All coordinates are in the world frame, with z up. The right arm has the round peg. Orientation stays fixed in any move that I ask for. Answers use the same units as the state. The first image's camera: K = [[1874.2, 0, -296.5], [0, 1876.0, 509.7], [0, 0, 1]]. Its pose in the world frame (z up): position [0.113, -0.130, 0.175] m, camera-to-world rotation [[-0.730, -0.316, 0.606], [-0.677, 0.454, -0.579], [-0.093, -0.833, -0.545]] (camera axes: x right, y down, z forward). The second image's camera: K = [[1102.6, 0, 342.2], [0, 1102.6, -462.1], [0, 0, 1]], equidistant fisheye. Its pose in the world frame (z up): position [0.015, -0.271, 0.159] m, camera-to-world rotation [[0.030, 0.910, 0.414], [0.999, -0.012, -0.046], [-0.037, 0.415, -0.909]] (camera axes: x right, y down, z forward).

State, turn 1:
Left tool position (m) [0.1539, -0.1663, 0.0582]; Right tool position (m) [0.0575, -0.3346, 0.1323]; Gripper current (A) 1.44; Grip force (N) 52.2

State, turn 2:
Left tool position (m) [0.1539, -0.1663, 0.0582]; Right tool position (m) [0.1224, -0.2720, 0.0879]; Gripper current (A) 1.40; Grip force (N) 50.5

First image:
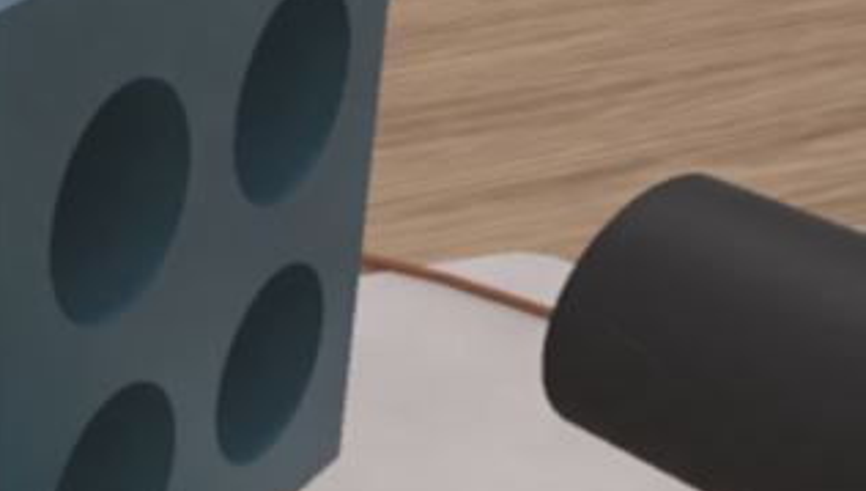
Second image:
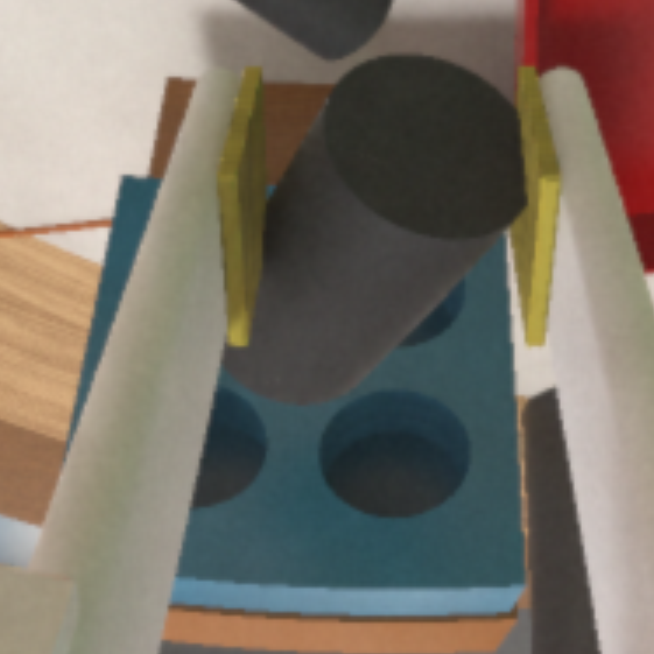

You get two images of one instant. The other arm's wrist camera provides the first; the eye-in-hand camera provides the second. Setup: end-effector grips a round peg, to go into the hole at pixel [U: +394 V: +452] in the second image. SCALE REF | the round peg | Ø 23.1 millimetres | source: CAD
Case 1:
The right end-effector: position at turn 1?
[0.0575, -0.3346, 0.1323]
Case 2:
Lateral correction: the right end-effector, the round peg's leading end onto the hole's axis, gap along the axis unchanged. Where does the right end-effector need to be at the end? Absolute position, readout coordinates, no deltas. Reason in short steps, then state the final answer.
Now at [0.1224, -0.2720, 0.0879]
Move by [0.0001, 0.0138, 0.0043]
x: 0.1224 + 0.0001 = 0.1225
y: -0.2720 + 0.0138 = -0.2582
z: 0.0879 + 0.0043 = 0.0922
Answer: [0.1225, -0.2582, 0.0922]
